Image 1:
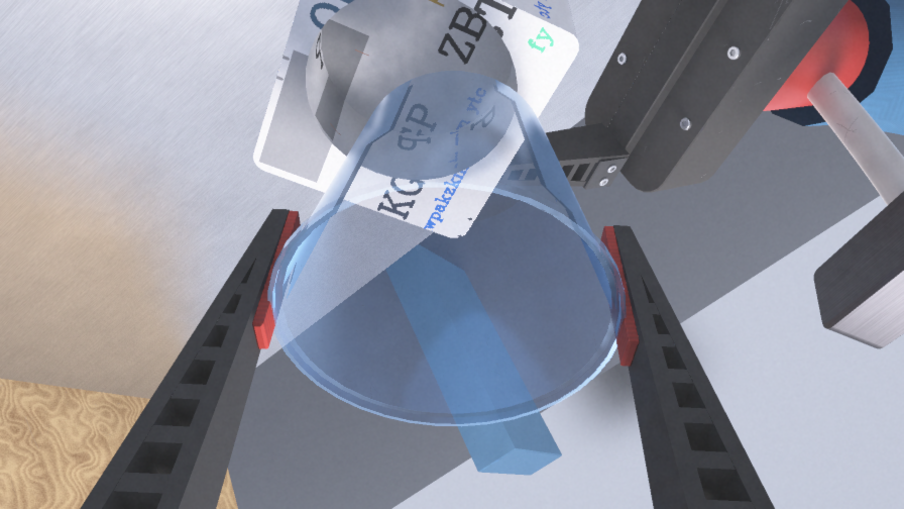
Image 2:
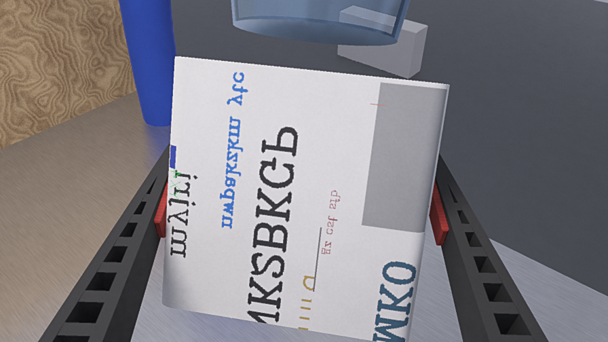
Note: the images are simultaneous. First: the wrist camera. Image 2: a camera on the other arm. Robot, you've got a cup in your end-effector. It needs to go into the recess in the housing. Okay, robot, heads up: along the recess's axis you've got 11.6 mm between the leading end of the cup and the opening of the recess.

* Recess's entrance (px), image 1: (411,94)
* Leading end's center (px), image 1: (454,154)
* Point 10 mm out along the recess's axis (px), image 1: (408,112)
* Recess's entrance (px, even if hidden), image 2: (332,76)
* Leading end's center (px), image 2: (315,34)
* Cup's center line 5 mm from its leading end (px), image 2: (316,17)
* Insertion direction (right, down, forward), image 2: [-0.11, 0.98, 0.18]
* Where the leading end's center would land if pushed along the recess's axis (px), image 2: (311,72)
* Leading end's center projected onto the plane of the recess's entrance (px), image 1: (455,131)
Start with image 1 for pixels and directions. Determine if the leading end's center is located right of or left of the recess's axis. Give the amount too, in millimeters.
13.4 mm right
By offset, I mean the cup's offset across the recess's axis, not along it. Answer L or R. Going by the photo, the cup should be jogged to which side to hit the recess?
L
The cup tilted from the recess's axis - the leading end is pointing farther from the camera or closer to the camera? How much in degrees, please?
0 degrees
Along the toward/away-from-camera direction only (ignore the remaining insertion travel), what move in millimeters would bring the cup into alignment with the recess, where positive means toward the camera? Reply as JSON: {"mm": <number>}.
{"mm": 10.5}
